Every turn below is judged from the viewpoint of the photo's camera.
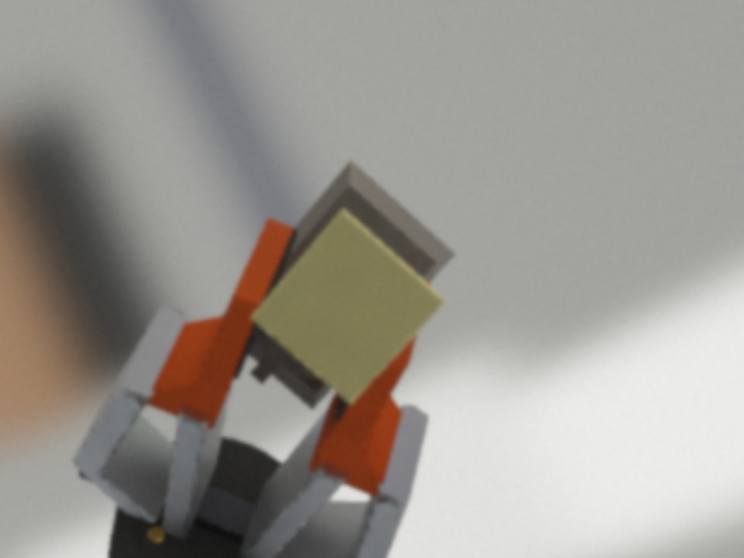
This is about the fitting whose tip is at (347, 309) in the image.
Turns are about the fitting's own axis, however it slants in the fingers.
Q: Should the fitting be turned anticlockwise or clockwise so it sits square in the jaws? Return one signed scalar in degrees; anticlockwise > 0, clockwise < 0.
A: 19
